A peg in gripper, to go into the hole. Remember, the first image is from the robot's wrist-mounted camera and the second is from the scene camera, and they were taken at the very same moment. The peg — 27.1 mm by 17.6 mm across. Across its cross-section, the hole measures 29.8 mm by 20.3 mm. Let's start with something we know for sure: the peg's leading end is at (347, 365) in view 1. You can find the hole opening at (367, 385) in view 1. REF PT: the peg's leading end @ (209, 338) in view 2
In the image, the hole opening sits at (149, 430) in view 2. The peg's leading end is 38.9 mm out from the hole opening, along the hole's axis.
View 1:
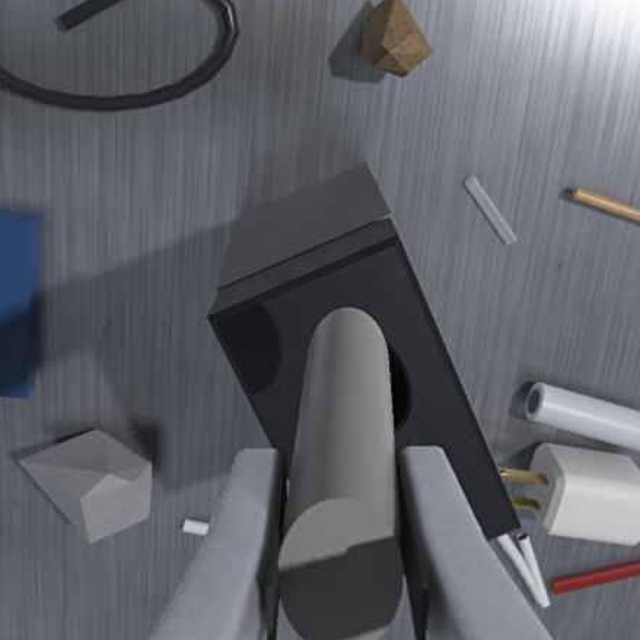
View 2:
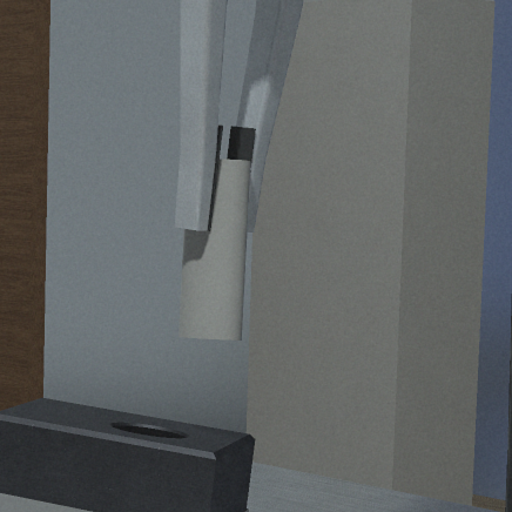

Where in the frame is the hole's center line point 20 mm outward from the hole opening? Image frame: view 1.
(371, 414)
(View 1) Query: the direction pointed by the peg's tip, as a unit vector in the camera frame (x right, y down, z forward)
[-0.01, -0.37, 0.93]
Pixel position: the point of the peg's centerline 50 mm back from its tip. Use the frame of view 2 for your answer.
(216, 206)
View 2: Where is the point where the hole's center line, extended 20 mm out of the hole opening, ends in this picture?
(155, 379)
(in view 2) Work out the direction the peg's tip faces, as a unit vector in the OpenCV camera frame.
[-0.05, 1.00, 0.03]
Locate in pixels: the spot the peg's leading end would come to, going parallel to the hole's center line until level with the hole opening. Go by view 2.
(197, 439)
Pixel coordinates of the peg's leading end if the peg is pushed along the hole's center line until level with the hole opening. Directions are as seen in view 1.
(343, 316)
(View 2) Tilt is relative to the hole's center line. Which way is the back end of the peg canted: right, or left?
It's canted left.
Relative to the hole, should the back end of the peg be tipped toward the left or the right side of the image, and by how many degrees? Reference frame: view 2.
Toward the right side, 4 degrees
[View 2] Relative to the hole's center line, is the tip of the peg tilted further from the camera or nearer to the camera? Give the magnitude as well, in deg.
nearer, 7 deg
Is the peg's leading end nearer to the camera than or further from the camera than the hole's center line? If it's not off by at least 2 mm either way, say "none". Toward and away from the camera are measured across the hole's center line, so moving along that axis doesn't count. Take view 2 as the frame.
nearer
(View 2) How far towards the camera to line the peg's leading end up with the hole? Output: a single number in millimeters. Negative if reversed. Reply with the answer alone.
-7.4
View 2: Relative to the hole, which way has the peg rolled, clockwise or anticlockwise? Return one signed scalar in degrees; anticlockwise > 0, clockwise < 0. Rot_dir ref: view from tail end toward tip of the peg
-24
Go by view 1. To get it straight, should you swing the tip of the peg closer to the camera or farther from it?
farther
